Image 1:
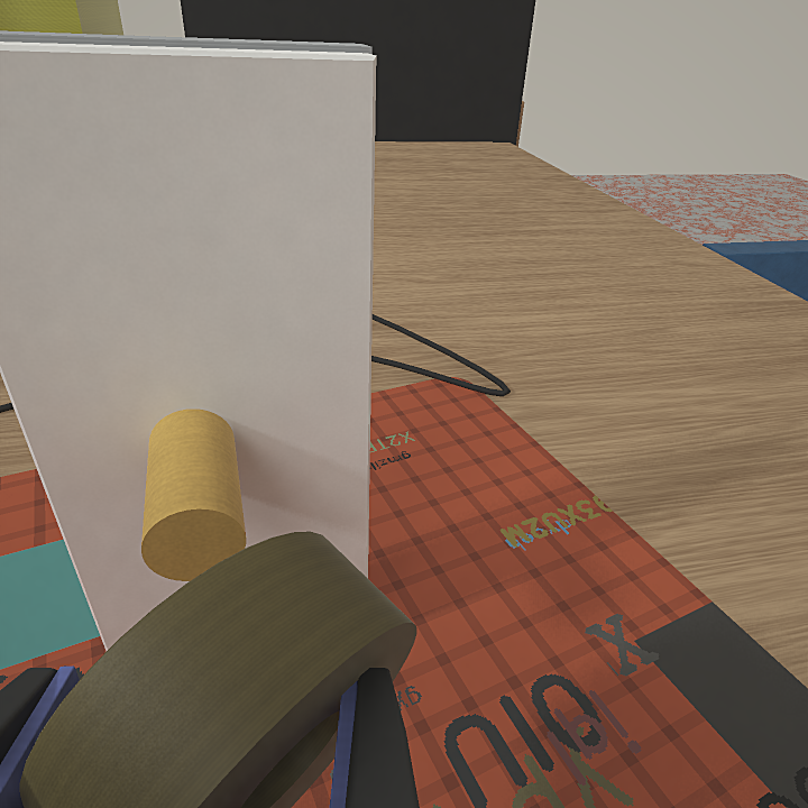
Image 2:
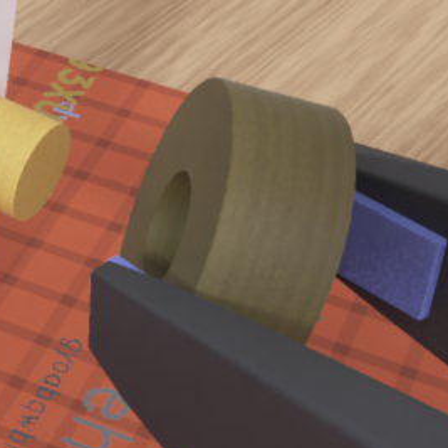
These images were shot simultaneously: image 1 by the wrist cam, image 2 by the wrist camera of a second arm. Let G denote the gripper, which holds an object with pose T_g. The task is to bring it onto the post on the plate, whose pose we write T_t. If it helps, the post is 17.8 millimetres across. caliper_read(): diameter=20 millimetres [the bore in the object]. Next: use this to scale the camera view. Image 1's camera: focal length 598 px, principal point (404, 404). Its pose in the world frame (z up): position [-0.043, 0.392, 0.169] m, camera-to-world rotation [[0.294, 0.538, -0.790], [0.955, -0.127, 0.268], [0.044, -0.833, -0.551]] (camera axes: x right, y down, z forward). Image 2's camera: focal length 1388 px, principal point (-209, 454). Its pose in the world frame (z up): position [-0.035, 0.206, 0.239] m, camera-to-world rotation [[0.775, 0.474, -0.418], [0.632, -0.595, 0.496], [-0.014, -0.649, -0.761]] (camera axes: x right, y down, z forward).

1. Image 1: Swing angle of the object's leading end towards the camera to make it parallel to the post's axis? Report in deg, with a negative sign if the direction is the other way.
-10
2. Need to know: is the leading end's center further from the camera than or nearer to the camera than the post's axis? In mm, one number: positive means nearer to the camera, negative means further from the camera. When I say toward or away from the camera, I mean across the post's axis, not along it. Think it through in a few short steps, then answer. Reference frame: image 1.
Image 1: leading end at (204, 665), post at (195, 546)
Image 2: leading end at (165, 230), post at (42, 173)
Let g be the gap along the axis, d the offset away from image 1's camera, and s the offset to the right in image 1
s ≈ 1.0 mm
In image 1 it looks 17.3 mm out along the axis: 0.71 g + 0.7 d = 17.3
In image 2 it looks 0.0 mm across the axis (down is positive): 0.83 d - 0.56 s = 0.0
Solving: g = 23.7 mm, d = 0.7 mm
Answer: -0.7
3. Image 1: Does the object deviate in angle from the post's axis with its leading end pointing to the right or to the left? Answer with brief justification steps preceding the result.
Leading end at (204, 665)
10 mm back along its center line: (246, 716)
If it were straight, that would be at (207, 730)
The difference has a component of 40.7 px to the right
At about 7.64 px/mm, that's 40.7 / 7.64 = 5.3 mm
Its rear end leans asin(5.3 / 10) = 32° that way, so its leading end points to the left
Answer: Left
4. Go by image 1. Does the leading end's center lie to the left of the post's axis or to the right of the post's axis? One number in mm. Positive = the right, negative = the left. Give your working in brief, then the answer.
Leading end at (204, 665), post at (195, 546)
Gap along the axis ≈ 23.8 mm
Pushed straight on, it lands at (200, 548)
Its miss has a component of 5.6 px to the right
Scale that way ≈ 5.91 px/mm
Offset = 5.6 / 5.91 = 0.9 mm
Answer: +0.9
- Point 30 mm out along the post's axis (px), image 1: (199, 702)
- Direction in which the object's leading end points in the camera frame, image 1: [-0.72, -0.56, 0.40]
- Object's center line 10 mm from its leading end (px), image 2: (222, 244)
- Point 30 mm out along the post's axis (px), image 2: (197, 244)
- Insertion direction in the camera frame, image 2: [-0.77, -0.47, 0.42]
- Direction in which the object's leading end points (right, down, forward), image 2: [-0.97, -0.23, -0.07]
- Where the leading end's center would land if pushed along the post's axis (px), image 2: (44, 174)
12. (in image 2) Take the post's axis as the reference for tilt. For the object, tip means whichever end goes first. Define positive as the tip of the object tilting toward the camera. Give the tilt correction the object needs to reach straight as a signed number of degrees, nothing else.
-32
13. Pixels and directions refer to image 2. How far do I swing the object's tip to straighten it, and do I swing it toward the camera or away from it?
32°, away from the camera
